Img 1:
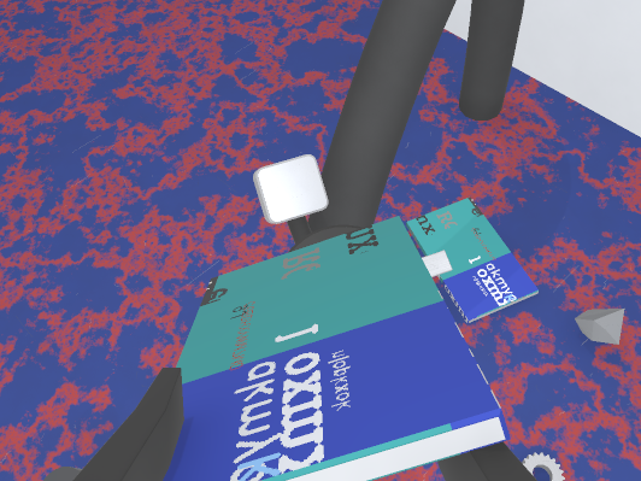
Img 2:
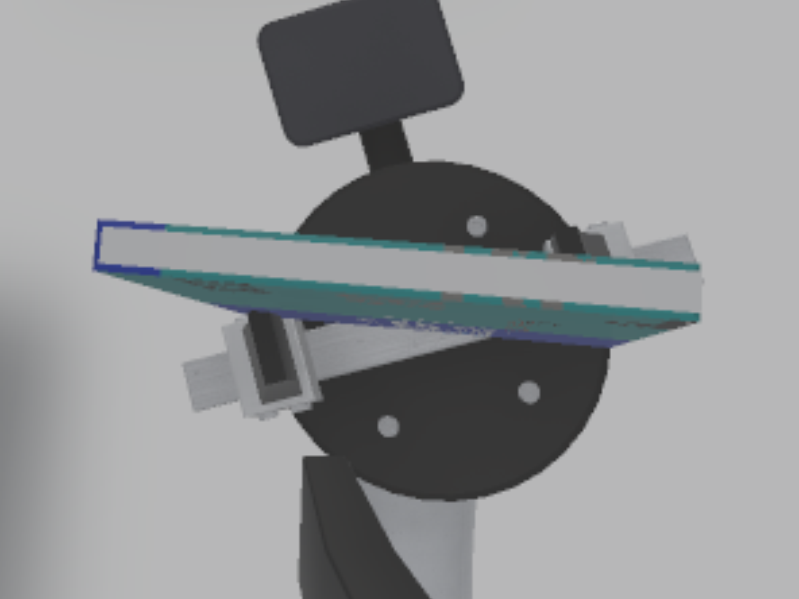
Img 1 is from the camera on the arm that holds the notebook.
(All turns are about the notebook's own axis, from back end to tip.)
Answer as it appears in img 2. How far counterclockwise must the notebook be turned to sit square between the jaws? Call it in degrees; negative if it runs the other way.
19.5
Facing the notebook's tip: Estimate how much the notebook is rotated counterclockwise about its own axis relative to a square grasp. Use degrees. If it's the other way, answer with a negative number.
-19.5
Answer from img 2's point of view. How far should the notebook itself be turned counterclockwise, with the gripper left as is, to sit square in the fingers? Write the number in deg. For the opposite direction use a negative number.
19.5
